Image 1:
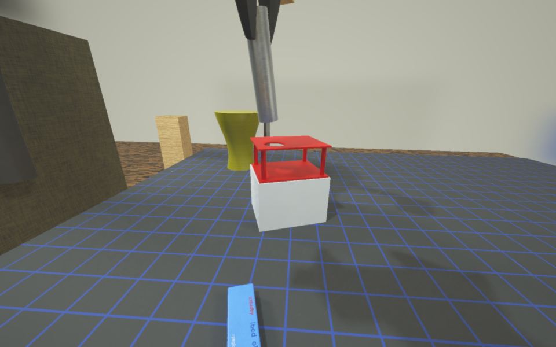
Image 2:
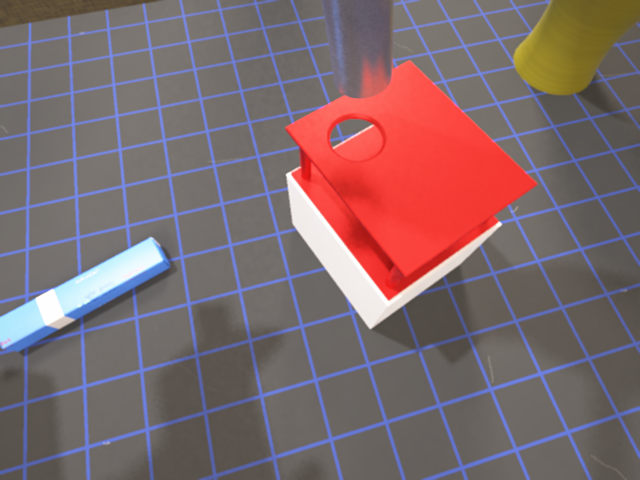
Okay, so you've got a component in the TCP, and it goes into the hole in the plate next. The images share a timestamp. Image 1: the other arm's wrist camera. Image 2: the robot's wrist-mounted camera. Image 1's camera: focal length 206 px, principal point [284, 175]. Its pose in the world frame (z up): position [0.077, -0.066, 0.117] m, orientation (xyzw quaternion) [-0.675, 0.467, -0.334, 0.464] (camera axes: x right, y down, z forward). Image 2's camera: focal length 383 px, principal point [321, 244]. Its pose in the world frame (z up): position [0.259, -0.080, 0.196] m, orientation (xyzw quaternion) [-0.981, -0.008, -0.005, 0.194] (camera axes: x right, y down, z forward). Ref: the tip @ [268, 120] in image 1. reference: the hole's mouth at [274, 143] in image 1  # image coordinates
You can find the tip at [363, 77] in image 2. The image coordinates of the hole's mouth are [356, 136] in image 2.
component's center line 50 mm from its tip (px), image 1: [261, 64]
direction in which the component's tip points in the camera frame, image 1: [0.09, 0.87, 0.48]
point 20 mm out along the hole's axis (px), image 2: [362, 99]
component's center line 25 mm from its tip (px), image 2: [358, 6]
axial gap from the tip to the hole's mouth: 23.6 mm
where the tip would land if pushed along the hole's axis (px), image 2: [356, 123]
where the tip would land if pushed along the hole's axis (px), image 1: [268, 143]
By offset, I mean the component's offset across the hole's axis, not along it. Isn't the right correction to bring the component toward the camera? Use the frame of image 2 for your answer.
Yes
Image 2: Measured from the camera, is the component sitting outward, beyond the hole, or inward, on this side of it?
Outward
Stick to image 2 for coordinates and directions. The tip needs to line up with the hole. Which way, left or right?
right
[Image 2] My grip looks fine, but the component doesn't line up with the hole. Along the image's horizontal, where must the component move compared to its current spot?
To the right of it.
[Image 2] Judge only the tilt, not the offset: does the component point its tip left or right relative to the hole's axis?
right
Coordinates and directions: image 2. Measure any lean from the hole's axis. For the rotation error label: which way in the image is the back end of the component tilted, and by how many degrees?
Left, 10°
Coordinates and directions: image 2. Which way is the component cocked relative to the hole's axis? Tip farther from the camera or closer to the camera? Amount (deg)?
closer, 1°
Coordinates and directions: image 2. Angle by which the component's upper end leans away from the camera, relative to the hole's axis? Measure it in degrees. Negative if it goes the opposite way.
1
